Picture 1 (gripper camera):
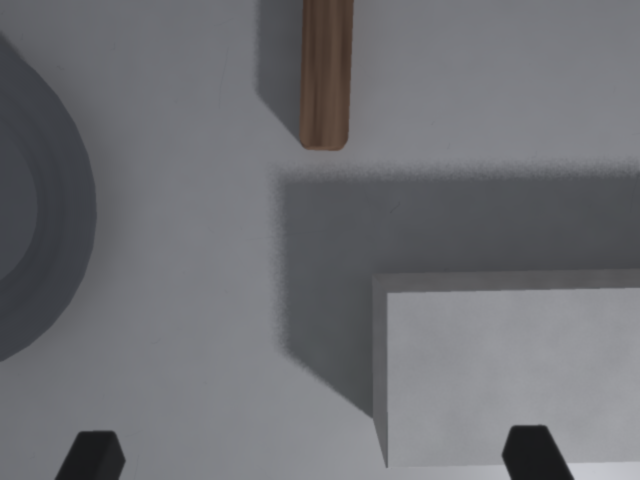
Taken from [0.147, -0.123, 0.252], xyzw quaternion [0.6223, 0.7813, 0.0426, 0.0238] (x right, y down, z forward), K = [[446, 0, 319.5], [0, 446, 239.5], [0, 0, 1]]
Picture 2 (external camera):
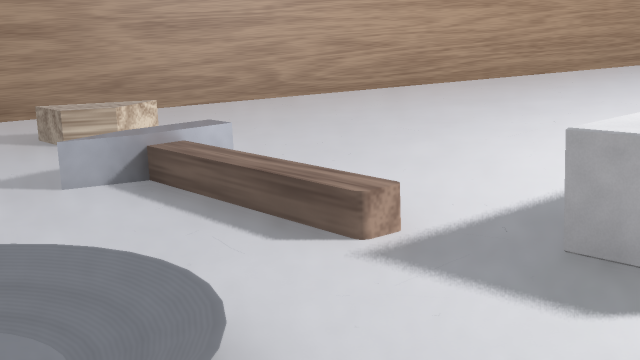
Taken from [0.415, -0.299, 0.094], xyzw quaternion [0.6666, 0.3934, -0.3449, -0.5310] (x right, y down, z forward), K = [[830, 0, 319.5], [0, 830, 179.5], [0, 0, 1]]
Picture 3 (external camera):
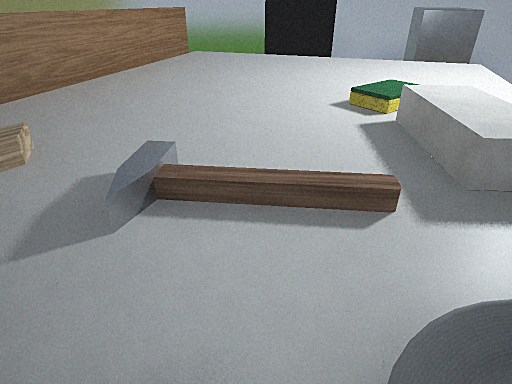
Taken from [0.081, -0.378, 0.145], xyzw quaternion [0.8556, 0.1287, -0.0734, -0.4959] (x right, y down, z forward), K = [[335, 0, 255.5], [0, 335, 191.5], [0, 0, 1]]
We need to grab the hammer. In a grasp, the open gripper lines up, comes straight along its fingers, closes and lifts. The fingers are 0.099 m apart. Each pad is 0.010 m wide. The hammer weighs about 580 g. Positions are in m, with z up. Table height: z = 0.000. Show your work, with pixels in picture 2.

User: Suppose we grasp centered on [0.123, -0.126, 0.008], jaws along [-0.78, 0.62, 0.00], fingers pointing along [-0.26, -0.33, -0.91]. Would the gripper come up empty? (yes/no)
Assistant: Open fingertips: [362, 253] and [393, 194]
Their height above the table: 0.008 m
Way in: clear.
The fingers overlap it by 0.015 m from their tips.
They meet a corner or a slope.
That's too steep for friction to hold.
Answer: yes
